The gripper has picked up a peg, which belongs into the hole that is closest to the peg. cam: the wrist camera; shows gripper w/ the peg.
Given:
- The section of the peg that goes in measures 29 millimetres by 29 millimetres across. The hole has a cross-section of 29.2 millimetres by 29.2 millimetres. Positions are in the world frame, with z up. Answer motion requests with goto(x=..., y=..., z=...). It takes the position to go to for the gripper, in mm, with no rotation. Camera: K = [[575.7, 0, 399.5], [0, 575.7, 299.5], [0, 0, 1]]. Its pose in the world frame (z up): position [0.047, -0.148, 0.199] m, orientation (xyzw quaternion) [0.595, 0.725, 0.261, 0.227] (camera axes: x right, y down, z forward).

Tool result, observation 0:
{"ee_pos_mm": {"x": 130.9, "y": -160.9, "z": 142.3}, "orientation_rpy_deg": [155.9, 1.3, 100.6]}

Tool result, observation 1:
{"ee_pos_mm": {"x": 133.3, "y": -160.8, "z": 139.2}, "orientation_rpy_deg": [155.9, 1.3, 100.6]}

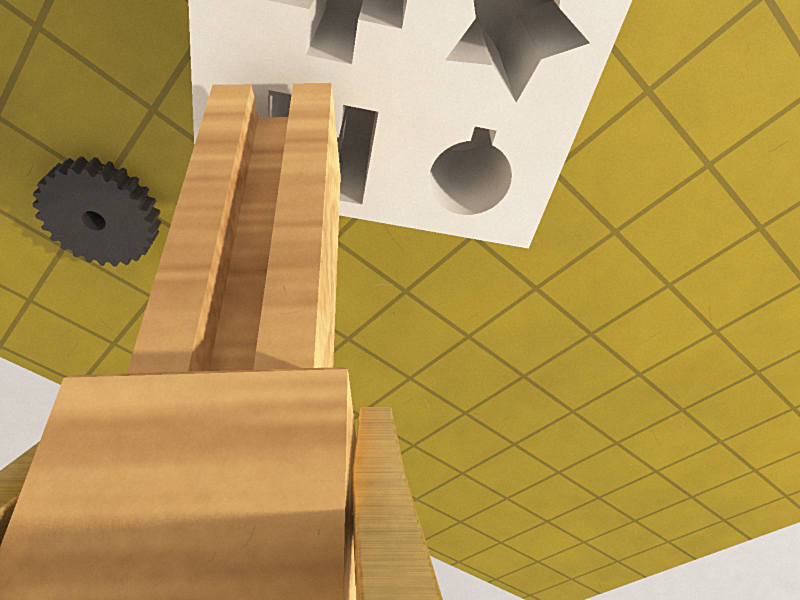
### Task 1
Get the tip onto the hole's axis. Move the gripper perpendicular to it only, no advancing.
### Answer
goto(x=139.3, y=-151.0, z=139.2)

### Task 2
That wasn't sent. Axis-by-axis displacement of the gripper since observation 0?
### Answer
{"x": 2.4, "y": 0.1, "z": -3.1}

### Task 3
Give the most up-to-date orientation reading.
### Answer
[155.9, 1.3, 100.6]
